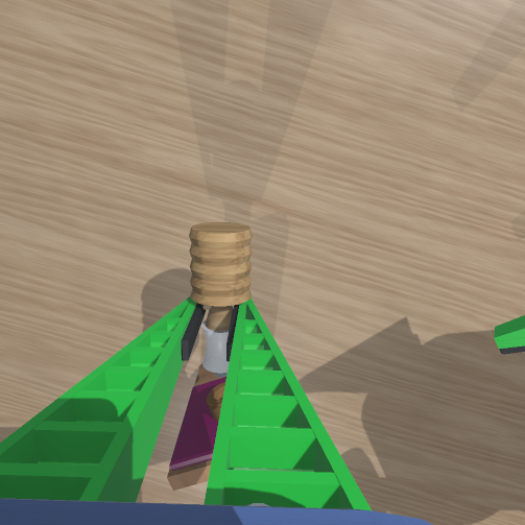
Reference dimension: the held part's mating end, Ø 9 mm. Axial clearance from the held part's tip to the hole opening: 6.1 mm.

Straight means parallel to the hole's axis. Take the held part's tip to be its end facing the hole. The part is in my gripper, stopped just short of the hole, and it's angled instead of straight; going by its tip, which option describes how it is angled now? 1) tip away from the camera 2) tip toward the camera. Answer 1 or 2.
1

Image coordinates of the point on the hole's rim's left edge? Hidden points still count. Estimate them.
(213, 397)

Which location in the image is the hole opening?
(225, 391)

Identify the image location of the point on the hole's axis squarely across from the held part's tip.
(219, 379)

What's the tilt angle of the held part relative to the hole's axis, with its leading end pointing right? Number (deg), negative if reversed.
-19.6

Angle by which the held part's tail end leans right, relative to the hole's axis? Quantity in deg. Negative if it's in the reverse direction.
19.6

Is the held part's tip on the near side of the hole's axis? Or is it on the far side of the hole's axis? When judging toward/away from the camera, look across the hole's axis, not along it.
Far side

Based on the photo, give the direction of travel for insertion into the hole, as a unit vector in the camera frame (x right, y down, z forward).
[0.33, 0.91, 0.24]

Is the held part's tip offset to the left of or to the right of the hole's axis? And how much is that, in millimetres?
Right, 1.3 mm

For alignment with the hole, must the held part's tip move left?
Yes

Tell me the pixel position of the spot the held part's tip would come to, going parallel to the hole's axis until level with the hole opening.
(226, 386)

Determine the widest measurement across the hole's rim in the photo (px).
25 px

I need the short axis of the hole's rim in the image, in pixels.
12 px

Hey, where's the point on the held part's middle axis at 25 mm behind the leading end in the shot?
(221, 320)

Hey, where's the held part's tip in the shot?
(221, 374)

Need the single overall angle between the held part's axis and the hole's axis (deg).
20.6 deg
